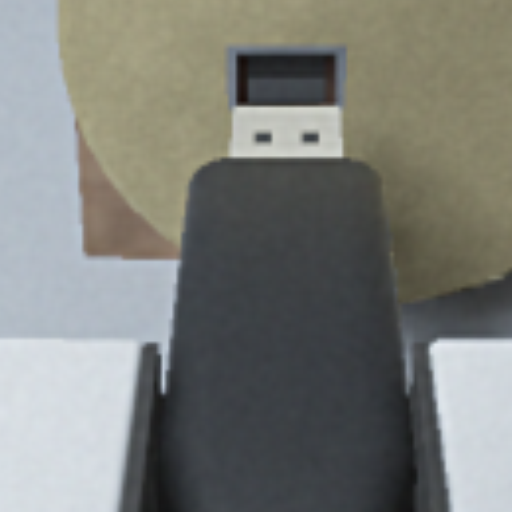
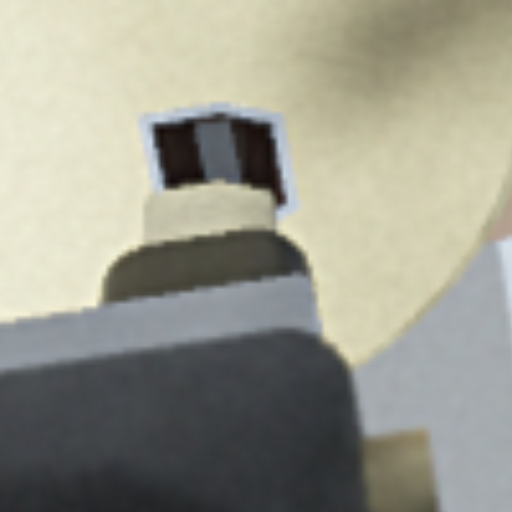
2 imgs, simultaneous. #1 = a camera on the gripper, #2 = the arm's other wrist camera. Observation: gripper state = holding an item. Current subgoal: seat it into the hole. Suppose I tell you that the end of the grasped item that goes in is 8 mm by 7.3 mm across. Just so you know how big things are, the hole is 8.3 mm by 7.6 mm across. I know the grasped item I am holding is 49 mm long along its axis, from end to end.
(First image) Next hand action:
It's lined up and straight, so slide it straight in.
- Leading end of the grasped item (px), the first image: [286, 147]
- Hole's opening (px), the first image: [286, 94]
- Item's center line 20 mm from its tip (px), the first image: [286, 285]
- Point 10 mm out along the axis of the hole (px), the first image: [286, 150]
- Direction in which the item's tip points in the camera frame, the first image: [-0.01, -0.42, 0.91]
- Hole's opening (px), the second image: [221, 173]
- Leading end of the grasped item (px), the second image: [219, 242]
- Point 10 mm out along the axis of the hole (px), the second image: [220, 245]
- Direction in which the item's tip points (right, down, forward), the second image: [-0.01, -0.42, 0.91]
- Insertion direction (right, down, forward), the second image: [-0.01, -0.42, 0.91]
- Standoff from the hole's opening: 10 mm
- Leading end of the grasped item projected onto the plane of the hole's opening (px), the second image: [219, 172]
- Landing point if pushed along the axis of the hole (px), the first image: [286, 93]
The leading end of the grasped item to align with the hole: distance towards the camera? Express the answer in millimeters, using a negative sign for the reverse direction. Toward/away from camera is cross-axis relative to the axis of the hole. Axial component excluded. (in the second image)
0
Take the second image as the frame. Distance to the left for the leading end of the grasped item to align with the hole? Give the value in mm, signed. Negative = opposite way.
0
